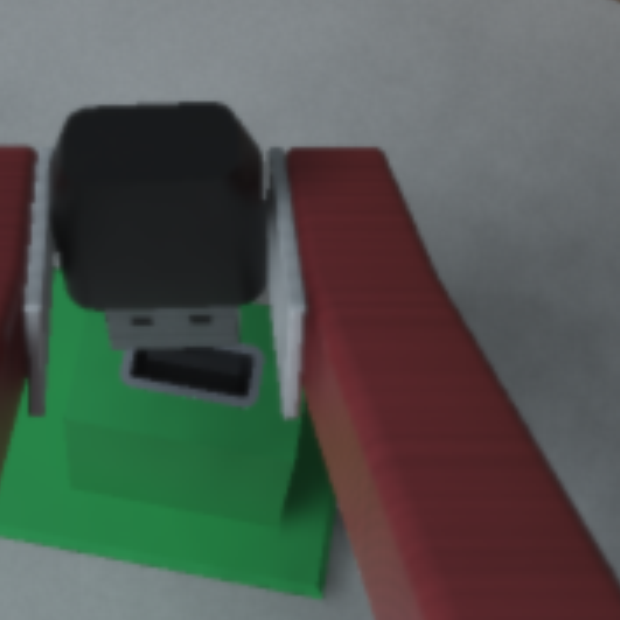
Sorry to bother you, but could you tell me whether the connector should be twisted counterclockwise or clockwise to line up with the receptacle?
Clockwise
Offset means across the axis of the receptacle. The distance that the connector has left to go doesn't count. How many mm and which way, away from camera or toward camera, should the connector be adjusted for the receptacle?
2.5 mm away from the camera.
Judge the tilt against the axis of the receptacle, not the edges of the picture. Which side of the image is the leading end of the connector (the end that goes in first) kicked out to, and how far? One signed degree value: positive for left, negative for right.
-5°
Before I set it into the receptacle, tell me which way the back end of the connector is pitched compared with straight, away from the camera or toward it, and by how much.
Away from the camera by 6°
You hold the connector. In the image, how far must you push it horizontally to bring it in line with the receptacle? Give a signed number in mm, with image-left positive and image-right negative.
-1.9 mm
